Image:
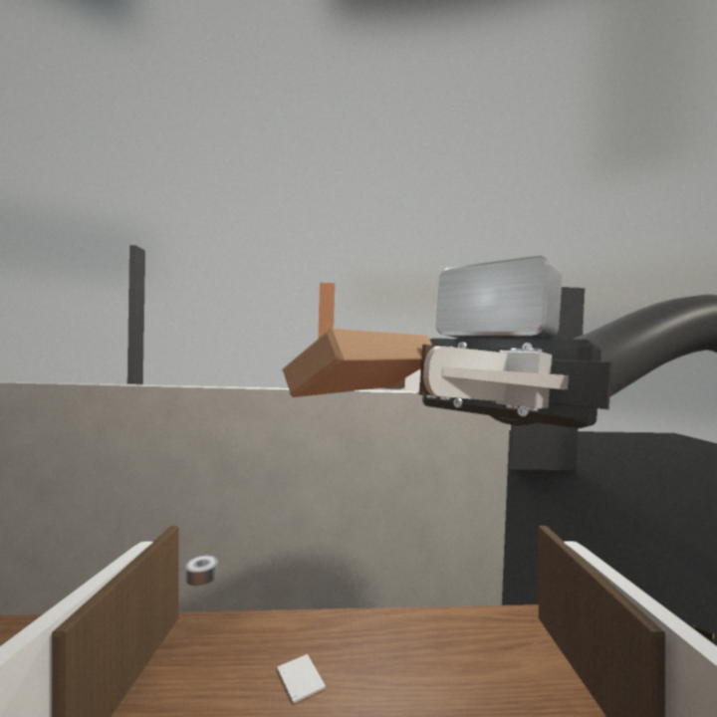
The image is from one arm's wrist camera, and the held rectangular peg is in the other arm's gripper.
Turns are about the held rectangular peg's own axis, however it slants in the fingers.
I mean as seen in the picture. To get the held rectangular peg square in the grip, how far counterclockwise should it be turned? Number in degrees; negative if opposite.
-30
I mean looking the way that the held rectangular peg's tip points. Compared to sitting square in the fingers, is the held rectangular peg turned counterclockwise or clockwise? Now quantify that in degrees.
Clockwise, 30 deg
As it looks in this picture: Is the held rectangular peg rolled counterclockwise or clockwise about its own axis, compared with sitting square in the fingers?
Counterclockwise
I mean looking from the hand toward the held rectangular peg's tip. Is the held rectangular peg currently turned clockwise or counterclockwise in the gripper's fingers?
Clockwise
